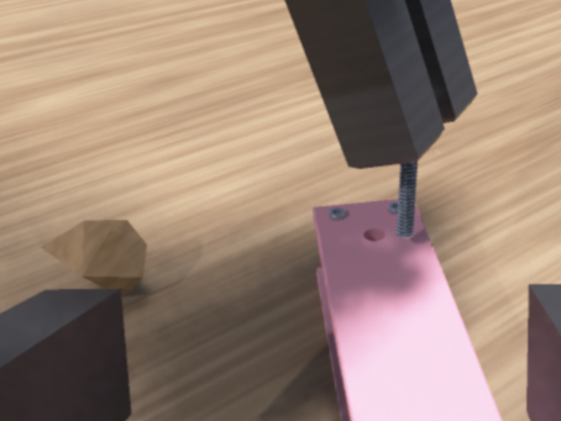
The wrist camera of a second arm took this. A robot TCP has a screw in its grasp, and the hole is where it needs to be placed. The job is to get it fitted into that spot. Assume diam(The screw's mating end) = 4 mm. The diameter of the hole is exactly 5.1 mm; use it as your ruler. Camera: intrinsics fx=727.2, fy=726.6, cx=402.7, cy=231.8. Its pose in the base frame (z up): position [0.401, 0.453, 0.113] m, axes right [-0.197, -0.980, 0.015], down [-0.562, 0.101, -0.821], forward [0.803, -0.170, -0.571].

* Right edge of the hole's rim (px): (385, 235)
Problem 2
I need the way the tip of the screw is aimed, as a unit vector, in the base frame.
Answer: [-0.09, 0.05, -0.99]
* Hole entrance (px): (374, 234)
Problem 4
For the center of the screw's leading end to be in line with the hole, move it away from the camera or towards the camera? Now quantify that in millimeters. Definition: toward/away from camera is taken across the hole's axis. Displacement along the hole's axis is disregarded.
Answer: Away, 5.5 mm
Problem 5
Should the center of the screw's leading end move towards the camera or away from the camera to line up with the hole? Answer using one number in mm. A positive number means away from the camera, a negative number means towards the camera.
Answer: 5.5
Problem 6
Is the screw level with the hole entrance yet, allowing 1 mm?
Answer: No
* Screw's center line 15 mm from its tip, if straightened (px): (405, 177)
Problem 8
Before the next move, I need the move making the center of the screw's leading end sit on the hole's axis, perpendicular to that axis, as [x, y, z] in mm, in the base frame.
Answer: [6.7, 5.8, 0.0]
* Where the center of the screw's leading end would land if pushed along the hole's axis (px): (404, 248)
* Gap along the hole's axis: 4.0 mm
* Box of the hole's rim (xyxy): [363, 228, 385, 241]
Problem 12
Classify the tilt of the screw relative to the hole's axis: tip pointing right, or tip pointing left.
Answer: Left
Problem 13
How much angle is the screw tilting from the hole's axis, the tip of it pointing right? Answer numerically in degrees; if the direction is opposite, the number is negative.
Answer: -2
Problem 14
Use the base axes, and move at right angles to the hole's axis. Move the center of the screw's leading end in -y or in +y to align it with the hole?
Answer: +y
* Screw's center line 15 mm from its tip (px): (408, 174)
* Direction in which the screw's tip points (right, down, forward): [-0.05, 0.87, 0.49]
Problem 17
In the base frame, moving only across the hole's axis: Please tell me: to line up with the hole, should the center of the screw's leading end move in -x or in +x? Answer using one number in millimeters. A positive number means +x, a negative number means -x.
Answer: 6.7
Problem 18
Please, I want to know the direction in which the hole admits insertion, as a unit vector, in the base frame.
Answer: [0.00, 0.00, -1.00]
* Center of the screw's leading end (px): (404, 234)
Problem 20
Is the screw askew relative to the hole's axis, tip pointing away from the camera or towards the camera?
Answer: Towards
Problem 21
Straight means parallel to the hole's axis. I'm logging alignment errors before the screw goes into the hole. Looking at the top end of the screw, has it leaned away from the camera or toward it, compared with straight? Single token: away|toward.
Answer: away
